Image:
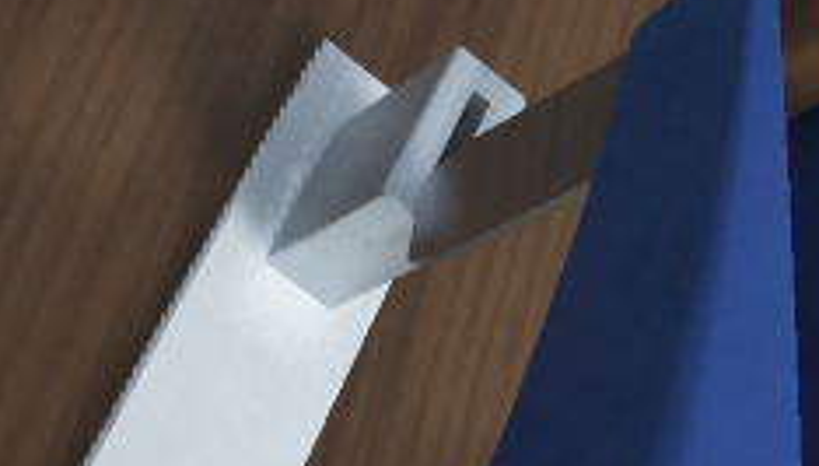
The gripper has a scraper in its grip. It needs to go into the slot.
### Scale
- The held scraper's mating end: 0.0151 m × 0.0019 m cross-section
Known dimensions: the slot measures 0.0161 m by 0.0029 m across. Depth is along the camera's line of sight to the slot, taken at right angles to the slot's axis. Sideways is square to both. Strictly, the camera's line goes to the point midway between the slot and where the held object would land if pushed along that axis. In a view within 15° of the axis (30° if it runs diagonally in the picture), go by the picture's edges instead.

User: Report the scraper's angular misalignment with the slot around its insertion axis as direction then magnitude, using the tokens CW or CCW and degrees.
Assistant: CCW 12

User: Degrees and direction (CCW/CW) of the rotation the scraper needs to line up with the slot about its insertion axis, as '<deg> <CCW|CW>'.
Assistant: 12 CW

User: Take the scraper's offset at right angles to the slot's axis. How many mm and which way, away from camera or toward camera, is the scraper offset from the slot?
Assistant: 12.2 mm toward the camera.

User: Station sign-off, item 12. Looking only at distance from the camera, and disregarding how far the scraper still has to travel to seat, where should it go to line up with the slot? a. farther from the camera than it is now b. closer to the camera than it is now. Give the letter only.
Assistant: a

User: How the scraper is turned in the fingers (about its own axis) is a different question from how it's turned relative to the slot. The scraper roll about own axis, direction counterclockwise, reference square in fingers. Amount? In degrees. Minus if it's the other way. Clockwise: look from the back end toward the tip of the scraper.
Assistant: 13

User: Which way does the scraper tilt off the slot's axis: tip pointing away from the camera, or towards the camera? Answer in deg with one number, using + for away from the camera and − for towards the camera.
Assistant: -5

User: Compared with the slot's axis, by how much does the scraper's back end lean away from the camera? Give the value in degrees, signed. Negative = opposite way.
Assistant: 5

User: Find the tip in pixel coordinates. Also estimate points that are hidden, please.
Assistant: x=417, y=223

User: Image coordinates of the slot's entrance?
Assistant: x=459, y=143

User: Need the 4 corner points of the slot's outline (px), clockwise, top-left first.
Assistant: x=473, y=89, x=490, y=103, x=444, y=198, x=426, y=184

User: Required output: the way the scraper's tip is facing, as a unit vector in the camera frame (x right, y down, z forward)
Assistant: [-0.72, 0.39, 0.57]

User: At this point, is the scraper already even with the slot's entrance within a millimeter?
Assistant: yes

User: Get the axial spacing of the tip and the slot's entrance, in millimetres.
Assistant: 0.6
